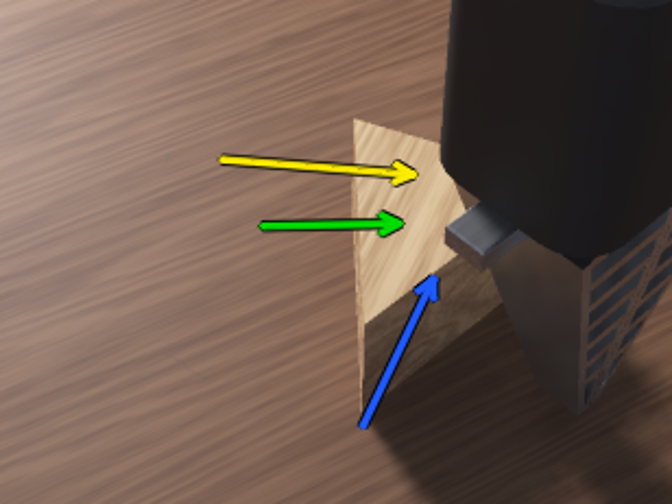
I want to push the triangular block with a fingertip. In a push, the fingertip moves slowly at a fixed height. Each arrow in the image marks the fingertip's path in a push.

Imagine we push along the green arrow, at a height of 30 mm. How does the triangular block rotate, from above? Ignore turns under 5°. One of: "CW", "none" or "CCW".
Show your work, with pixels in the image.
The push goes from (262, 226) to (399, 223).
In the image, it goes mostly right.
The center of mass is at (423, 249). Projected to the push's height, it's at (425, 223).
The push's line passes through the center of mass.
Pushing right, through the center of mass, slides it with almost no turn.
Answer: none
